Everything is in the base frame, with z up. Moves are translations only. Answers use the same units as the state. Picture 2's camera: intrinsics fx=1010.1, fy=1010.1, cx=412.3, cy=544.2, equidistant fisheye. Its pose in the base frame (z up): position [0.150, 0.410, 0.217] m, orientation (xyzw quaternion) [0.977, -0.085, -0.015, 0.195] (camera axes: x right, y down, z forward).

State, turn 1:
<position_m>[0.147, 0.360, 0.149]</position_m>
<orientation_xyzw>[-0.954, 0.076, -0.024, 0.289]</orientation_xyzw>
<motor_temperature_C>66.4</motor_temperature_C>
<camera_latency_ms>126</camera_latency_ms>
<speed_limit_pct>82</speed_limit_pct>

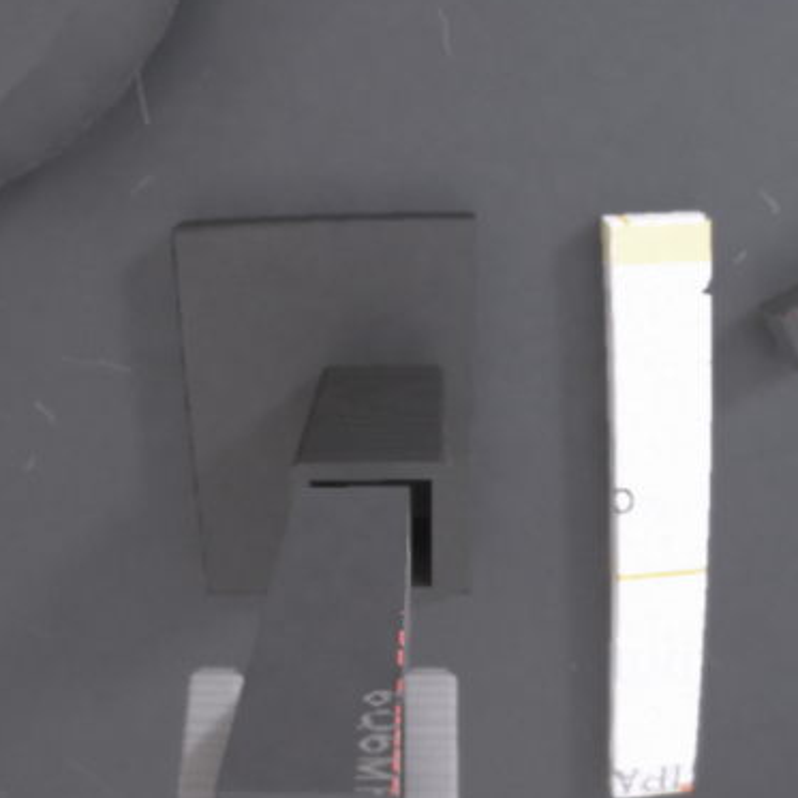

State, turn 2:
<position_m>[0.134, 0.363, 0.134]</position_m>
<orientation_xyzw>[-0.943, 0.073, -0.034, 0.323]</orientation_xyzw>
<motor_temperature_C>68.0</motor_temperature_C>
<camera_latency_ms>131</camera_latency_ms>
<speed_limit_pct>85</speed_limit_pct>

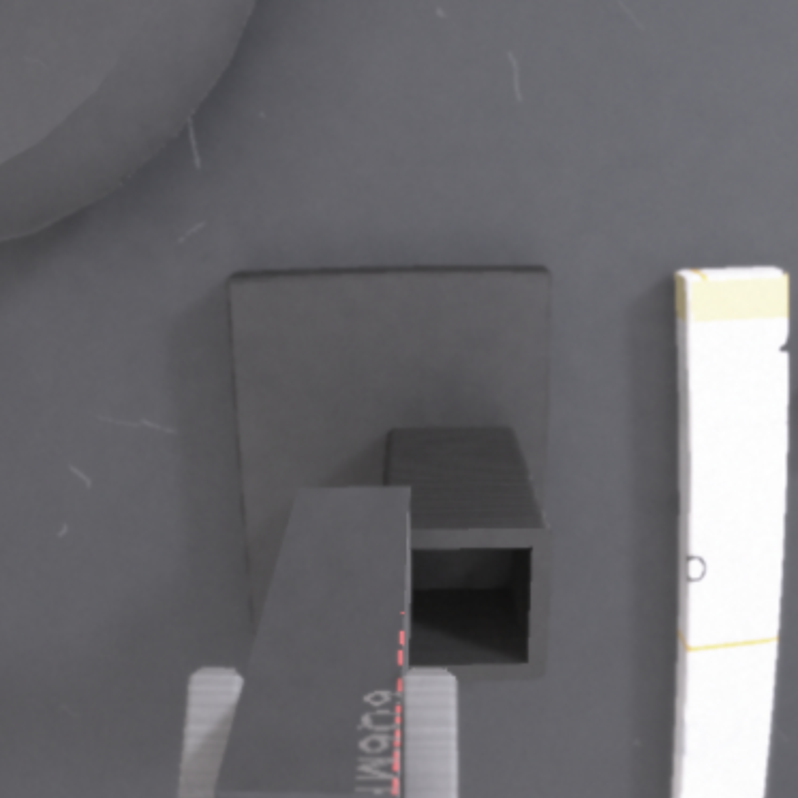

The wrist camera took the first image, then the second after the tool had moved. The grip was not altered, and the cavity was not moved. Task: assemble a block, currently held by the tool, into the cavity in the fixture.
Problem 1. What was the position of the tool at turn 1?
[0.147, 0.360, 0.149]
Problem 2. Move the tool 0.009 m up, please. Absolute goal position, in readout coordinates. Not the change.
[0.134, 0.363, 0.143]
